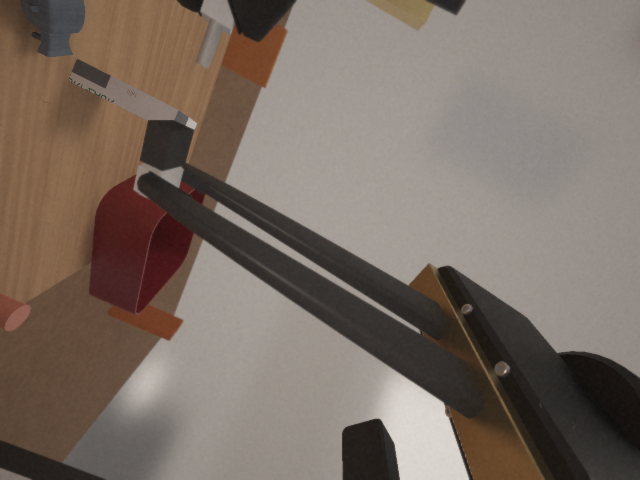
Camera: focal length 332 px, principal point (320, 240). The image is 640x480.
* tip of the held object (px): (201, 65)
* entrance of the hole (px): (172, 125)
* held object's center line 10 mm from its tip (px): (214, 30)
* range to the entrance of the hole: 11.8 cm
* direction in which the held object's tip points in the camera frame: [-0.45, 0.85, 0.28]
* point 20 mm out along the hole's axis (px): (189, 57)
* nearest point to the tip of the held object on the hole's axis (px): (188, 59)
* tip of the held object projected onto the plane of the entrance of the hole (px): (185, 130)

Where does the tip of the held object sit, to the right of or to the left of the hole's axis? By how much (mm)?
3.7 mm right

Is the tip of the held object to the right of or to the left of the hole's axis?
right

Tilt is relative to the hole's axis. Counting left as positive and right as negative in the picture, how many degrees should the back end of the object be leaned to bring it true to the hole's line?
5°

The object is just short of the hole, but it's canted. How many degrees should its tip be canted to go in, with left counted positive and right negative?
-5°

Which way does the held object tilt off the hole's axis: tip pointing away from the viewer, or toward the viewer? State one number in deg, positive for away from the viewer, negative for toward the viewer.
-3

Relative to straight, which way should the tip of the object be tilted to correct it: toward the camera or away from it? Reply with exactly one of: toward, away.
away

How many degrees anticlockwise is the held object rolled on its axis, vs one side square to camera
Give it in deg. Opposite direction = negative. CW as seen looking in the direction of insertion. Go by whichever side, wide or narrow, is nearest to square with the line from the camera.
-4

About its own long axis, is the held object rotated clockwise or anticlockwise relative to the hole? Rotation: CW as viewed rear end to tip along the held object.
anticlockwise
